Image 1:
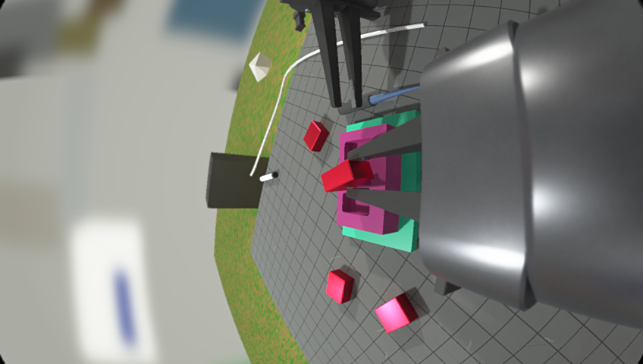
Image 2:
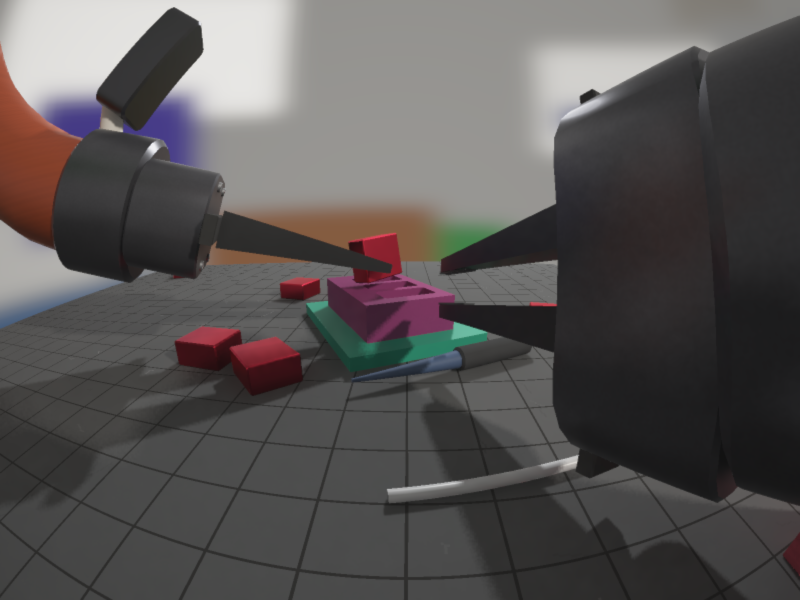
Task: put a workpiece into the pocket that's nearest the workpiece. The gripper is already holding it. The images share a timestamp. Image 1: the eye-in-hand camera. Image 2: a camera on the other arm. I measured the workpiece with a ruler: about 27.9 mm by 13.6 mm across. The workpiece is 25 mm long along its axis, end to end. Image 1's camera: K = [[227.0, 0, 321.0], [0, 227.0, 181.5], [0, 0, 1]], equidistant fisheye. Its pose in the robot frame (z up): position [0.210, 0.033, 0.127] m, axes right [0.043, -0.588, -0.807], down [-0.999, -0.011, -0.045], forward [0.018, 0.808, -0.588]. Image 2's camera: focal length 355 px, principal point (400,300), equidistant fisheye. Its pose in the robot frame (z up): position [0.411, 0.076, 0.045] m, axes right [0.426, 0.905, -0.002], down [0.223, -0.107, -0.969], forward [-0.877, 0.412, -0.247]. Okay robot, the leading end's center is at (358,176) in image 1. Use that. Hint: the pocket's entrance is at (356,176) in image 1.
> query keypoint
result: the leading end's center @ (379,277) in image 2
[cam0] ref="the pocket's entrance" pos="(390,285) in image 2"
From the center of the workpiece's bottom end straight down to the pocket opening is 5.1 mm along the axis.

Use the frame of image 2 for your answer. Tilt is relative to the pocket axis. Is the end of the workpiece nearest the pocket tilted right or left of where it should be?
right
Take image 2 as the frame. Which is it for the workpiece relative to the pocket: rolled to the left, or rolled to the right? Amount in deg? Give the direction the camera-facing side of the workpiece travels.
Right, 21°
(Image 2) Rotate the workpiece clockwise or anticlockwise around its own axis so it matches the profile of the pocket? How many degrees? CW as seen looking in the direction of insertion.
Clockwise, 21°
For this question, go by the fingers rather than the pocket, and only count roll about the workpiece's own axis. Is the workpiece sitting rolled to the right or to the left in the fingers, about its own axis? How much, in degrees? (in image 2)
Right, 21°
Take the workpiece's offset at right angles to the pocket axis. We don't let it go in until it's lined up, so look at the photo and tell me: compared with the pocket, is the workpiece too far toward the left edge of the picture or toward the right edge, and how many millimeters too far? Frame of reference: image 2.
Toward the left edge, 6 mm
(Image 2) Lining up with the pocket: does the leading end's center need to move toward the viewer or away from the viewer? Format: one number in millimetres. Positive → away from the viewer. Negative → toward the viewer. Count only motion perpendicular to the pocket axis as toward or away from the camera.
3
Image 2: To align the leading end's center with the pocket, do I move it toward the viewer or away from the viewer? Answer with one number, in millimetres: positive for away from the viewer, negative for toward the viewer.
3
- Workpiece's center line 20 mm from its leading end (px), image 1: (340,176)
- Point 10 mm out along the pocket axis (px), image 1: (347,175)
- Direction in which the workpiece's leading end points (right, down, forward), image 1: [0.73, -0.04, 0.68]
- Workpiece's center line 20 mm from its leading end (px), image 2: (373,244)
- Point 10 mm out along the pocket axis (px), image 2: (389,269)
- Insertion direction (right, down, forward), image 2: [0.00, 0.97, 0.25]
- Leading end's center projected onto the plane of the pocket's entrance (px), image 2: (379,286)
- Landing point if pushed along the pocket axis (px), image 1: (362,176)
